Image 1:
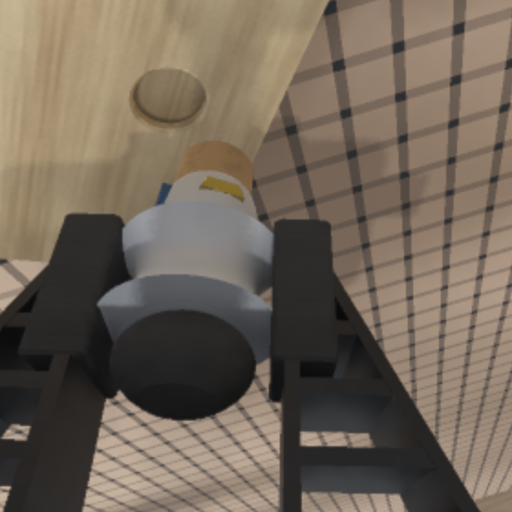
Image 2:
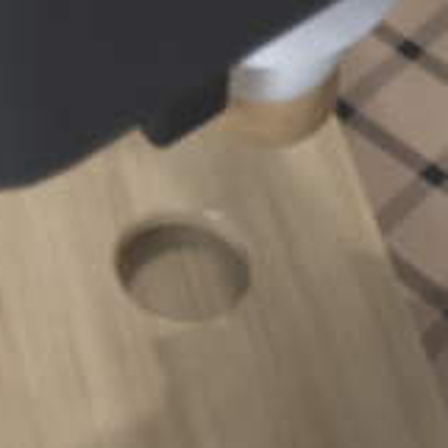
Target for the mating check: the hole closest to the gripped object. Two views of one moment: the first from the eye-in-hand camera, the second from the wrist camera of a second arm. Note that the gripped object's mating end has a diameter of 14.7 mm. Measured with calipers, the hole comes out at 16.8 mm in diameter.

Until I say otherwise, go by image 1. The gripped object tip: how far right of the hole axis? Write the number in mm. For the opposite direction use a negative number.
7.9
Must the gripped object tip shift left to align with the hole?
yes
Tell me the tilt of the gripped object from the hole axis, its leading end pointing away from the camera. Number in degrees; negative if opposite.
2
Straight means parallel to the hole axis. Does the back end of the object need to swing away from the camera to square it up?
Yes
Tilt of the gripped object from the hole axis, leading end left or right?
right
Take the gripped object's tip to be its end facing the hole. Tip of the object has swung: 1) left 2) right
2
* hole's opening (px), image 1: (170, 101)
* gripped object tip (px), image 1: (216, 168)
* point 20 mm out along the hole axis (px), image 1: (175, 158)
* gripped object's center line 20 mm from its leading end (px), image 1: (203, 245)
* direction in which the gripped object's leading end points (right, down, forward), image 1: [0.01, -0.68, 0.73]
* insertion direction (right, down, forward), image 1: [-0.20, -0.70, 0.68]
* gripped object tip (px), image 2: (271, 96)
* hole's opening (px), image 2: (185, 262)
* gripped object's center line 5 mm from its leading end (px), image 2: (270, 69)
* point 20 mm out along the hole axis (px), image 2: (210, 158)
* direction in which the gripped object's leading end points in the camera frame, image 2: [0.15, 0.43, 0.89]
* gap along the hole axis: 25.3 mm
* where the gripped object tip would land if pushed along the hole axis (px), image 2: (233, 232)
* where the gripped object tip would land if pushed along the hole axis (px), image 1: (204, 96)
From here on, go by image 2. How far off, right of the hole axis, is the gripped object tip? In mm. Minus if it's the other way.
4.8
